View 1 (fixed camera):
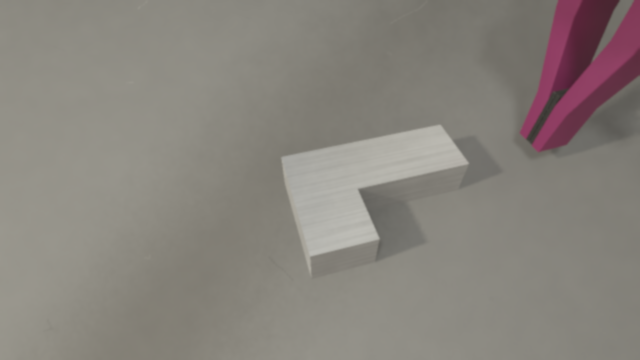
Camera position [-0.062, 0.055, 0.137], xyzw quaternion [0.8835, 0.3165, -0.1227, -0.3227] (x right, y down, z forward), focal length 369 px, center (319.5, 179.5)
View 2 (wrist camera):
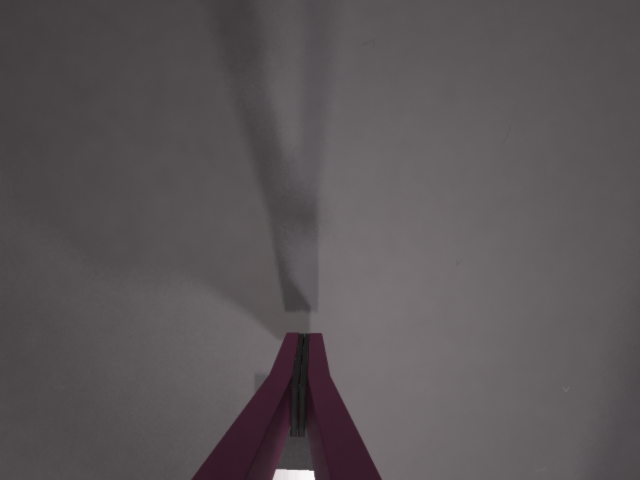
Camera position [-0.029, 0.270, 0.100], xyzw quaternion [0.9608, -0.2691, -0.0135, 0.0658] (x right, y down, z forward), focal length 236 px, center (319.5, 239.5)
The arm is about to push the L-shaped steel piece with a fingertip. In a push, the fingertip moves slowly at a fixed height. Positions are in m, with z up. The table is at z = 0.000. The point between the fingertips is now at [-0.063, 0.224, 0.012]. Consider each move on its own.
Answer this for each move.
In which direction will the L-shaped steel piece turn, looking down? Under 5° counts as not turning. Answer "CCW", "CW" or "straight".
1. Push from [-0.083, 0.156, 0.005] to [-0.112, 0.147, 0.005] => CCW
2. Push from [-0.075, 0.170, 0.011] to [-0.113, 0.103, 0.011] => CW
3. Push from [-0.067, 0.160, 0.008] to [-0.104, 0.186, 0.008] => CCW
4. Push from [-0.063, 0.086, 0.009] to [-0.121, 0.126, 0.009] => CW
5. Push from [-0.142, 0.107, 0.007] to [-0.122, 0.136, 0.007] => straight
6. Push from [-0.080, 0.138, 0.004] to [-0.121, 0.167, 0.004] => CCW
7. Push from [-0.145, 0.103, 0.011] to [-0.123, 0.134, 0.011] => straight
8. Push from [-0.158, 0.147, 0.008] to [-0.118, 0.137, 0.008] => CCW
